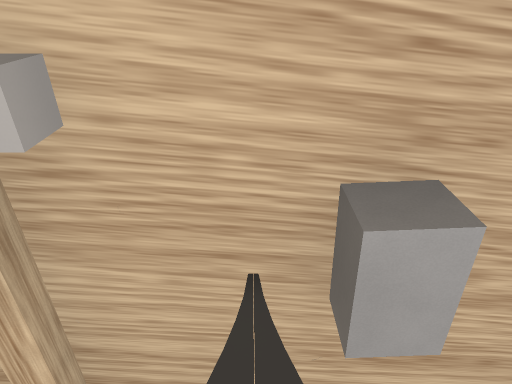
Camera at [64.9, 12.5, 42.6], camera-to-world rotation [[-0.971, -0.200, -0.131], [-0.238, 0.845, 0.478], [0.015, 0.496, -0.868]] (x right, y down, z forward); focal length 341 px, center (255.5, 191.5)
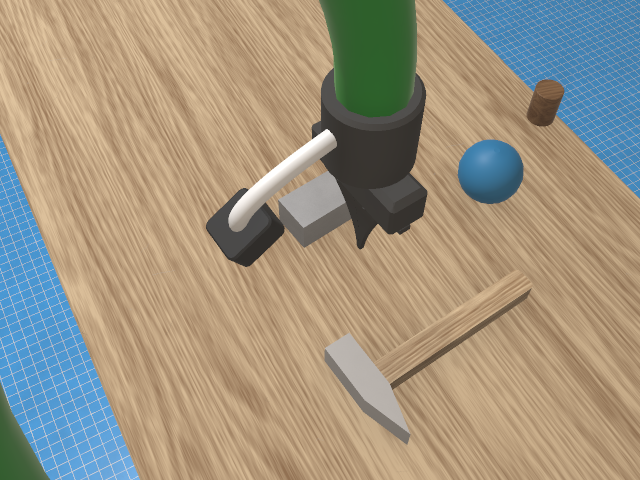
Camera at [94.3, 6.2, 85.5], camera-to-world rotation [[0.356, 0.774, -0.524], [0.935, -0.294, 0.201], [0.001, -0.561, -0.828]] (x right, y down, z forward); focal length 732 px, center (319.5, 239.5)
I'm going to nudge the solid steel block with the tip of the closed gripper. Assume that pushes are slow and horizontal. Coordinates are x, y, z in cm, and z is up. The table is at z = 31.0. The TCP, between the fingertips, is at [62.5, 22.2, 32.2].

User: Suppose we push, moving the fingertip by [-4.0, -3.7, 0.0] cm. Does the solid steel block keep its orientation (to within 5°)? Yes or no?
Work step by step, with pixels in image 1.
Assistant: The push goes from [253, 276] to [379, 222].
In image 1, it goes mostly right.
The center of mass is at [391, 270]. Projected to the push's height, it's at [387, 264].
The push's line passes above the center of mass.
Pushing right, above the center of mass, turns it clockwise.
Answer: No
